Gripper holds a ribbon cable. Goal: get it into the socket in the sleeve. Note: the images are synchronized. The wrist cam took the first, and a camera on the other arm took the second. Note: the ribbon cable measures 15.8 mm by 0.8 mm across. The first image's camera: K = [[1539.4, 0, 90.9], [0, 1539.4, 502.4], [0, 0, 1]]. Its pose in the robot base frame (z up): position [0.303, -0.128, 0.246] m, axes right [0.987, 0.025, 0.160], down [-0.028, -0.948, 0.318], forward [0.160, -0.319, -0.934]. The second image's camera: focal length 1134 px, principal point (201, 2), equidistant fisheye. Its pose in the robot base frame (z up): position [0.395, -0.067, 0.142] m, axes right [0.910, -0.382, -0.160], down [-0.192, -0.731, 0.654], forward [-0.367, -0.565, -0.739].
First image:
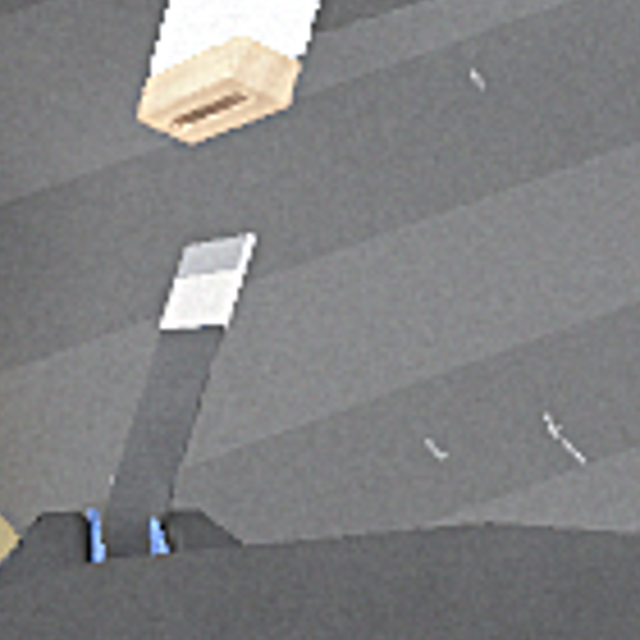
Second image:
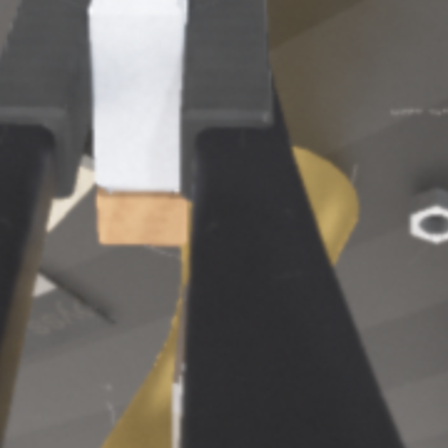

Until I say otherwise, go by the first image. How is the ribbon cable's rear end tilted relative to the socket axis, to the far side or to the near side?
Far side
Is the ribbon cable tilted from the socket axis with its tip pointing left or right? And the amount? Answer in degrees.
1 deg right
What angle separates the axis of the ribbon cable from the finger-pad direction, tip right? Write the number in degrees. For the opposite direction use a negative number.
+18
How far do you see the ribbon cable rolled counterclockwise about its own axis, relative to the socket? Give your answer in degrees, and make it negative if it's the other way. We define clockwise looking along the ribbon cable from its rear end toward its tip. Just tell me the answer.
+2
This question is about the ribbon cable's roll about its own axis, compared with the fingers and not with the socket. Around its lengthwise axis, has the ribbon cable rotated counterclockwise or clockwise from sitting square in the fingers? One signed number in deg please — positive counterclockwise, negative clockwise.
-21
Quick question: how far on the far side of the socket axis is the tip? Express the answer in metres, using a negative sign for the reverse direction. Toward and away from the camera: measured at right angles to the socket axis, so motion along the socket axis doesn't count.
-0.003
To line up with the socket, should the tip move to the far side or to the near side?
Far side
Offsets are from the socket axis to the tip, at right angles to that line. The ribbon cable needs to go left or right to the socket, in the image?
Left
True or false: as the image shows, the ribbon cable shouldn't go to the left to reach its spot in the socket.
False
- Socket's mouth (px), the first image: (208, 112)
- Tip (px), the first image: (218, 241)
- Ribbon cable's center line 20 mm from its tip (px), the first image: (165, 413)
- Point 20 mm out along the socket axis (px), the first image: (160, 278)
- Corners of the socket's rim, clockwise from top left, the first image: (167, 123), (237, 93), (252, 100), (181, 129)
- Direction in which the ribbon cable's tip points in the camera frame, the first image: [0.30, -0.95, 0.04]
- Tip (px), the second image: (181, 331)
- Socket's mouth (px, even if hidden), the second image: (150, 181)
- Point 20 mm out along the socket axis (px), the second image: (153, 337)
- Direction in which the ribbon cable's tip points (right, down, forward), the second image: [0.00, -0.91, -0.41]
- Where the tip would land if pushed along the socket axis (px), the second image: (180, 209)
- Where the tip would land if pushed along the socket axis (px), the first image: (255, 114)
